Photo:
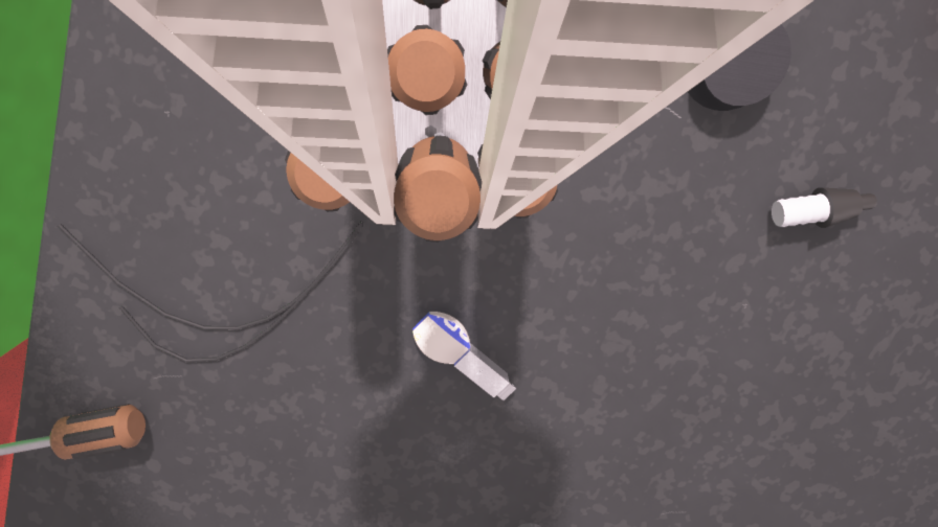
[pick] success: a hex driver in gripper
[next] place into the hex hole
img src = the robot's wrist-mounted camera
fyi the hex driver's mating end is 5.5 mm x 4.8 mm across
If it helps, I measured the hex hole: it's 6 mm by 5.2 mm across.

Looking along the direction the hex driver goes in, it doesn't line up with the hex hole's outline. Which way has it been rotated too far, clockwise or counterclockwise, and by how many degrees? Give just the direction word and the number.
clockwise 11.8
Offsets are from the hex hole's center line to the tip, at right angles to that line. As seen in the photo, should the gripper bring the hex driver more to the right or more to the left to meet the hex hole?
It should bring it more to the left.
